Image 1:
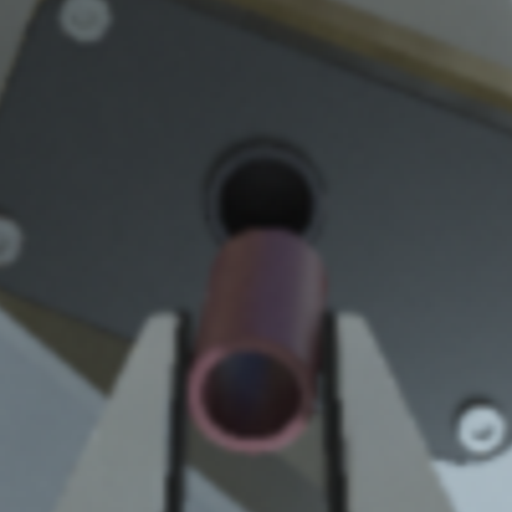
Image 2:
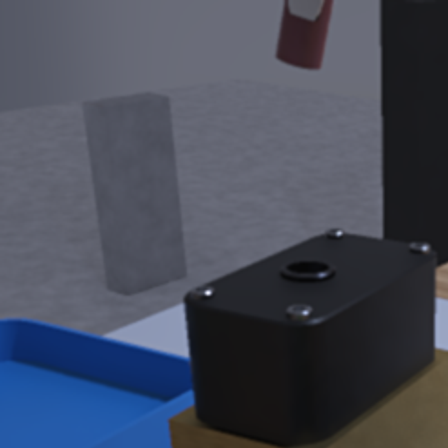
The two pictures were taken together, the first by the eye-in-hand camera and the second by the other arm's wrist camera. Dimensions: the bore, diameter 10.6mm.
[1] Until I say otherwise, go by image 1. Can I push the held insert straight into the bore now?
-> No. Tilt the held insert's back end 3.8 deg right and 13.9 deg up in the image, pivoting on its tip. Then slide it straight in.
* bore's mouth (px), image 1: (265, 205)
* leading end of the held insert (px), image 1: (268, 283)
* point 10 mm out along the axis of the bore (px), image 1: (266, 219)
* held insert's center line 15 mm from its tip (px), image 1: (256, 357)
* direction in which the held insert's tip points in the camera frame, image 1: [0.07, -0.27, 0.96]
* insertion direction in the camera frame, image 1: [0.00, -0.04, 1.00]
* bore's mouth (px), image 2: (307, 267)
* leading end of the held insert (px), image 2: (298, 61)
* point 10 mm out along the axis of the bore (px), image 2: (306, 227)
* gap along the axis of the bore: 48.0 mm
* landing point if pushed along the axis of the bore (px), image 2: (307, 267)
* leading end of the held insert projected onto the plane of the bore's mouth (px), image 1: (265, 206)
